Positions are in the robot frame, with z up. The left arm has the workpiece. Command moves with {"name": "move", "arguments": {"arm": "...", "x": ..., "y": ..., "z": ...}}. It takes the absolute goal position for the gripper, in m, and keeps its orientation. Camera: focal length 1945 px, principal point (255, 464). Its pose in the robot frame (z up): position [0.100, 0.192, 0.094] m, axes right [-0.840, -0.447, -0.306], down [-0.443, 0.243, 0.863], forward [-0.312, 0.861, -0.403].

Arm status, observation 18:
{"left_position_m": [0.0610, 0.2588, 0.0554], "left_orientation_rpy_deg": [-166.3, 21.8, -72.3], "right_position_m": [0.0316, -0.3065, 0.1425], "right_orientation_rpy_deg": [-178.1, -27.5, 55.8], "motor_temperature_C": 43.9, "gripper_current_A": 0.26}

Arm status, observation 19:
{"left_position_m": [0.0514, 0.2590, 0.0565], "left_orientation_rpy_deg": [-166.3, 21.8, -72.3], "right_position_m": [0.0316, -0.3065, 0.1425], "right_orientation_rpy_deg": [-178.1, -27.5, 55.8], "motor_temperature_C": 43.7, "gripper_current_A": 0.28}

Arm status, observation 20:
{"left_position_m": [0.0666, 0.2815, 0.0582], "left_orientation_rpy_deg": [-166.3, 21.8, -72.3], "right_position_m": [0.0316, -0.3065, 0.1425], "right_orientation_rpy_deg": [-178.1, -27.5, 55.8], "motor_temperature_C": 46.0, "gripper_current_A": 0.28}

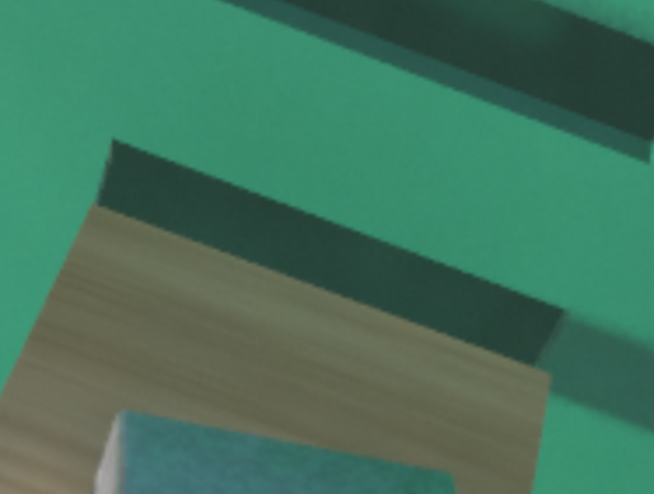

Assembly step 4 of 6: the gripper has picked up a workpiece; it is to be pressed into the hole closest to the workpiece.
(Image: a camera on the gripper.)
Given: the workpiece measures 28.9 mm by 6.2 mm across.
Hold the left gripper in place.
{"name": "move", "arguments": {"arm": "left", "x": 0.0666, "y": 0.2815, "z": 0.0582}}
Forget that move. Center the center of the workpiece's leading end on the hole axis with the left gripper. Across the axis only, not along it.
{"name": "move", "arguments": {"arm": "left", "x": 0.0667, "y": 0.2815, "z": 0.0582}}
